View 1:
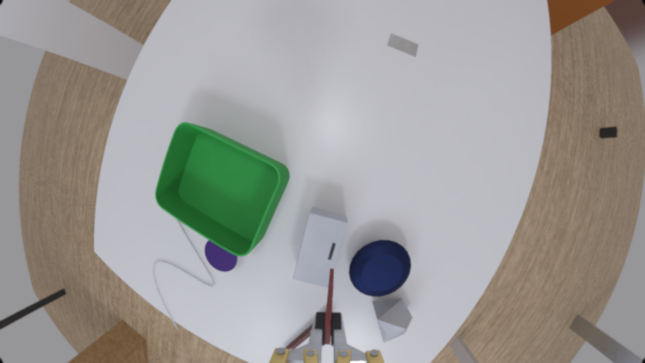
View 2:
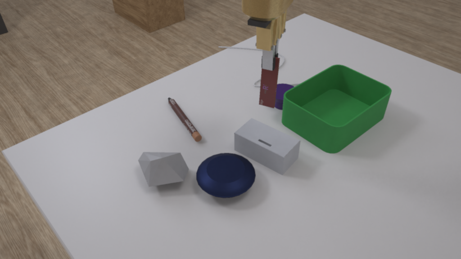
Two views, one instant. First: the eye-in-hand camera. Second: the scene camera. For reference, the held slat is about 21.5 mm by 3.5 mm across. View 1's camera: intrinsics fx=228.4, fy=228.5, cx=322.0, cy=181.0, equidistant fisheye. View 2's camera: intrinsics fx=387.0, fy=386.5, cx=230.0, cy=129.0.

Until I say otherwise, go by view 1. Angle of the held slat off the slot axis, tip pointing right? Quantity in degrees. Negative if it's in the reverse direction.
2

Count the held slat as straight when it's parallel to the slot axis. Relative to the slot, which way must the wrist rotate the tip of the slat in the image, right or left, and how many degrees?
Left, 2 degrees

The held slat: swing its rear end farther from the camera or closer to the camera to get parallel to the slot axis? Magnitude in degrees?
Farther, 1°

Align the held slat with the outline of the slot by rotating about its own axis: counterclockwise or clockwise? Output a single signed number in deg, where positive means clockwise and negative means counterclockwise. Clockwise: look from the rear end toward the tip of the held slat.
14

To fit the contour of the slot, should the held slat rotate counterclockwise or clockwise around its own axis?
Clockwise
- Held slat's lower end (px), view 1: (331, 279)
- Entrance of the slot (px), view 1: (331, 251)
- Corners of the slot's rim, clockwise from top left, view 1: (332, 242), (336, 243), (331, 260), (327, 259)
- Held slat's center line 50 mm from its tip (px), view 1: (329, 310)
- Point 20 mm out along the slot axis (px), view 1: (331, 258)
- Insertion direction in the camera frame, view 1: [0.04, -0.07, 1.00]
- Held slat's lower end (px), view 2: (266, 105)
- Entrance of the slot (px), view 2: (264, 142)
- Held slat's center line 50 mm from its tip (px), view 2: (269, 74)
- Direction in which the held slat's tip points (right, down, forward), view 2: [-0.02, 0.77, 0.63]
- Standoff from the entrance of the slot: 68.3 mm
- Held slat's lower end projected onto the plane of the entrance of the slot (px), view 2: (264, 142)
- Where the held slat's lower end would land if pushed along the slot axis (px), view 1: (331, 251)
